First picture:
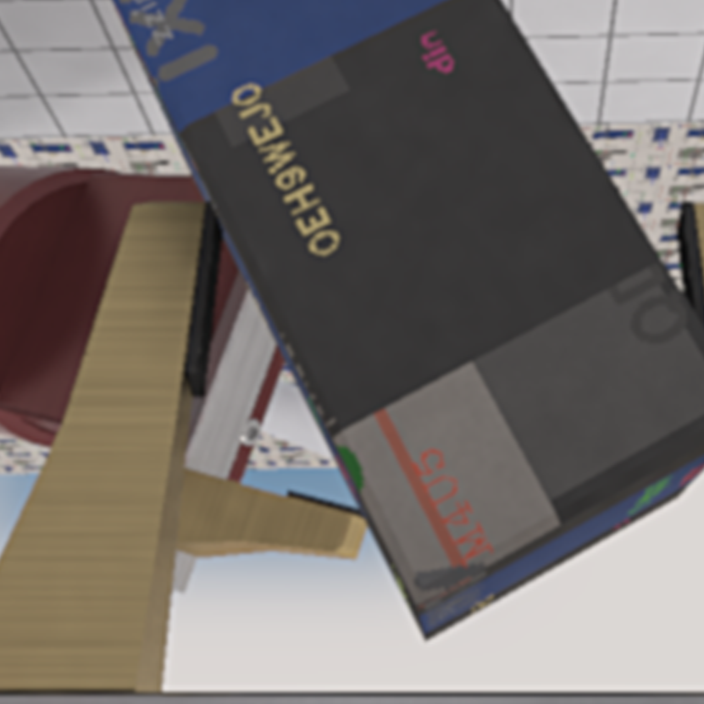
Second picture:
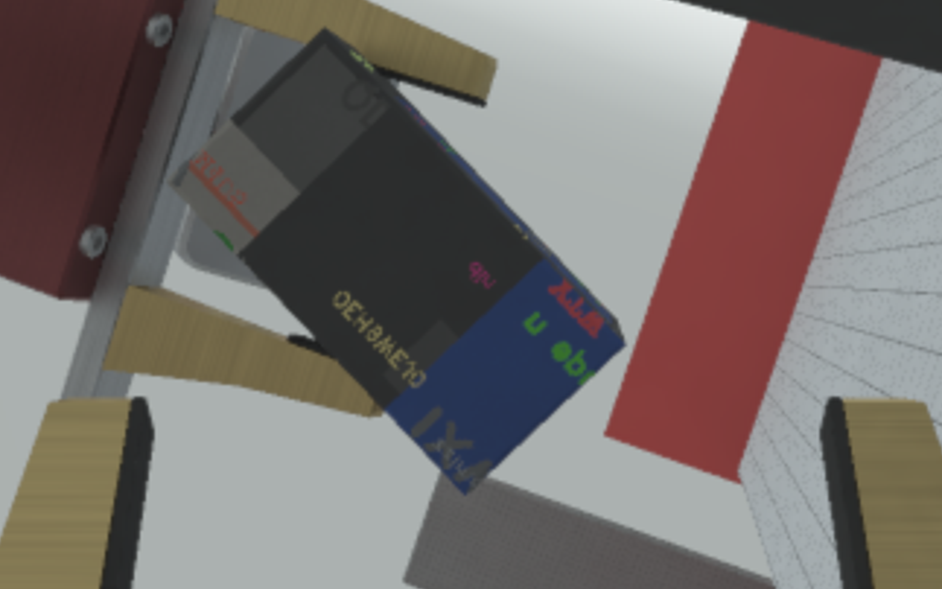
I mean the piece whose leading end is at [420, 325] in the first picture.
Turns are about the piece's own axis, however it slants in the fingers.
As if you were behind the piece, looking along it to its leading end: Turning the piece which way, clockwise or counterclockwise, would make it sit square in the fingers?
clockwise
